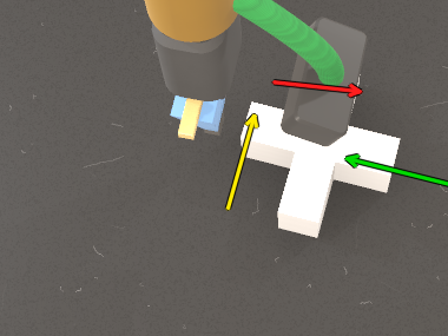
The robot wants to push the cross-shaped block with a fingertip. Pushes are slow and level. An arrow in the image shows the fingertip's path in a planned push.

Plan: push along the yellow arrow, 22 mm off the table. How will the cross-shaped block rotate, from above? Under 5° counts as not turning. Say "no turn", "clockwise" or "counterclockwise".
clockwise

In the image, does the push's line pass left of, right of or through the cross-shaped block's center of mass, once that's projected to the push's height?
Left of it

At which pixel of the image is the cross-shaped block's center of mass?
(319, 147)

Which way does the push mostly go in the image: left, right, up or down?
up

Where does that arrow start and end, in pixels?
From (228, 208) to (254, 115)
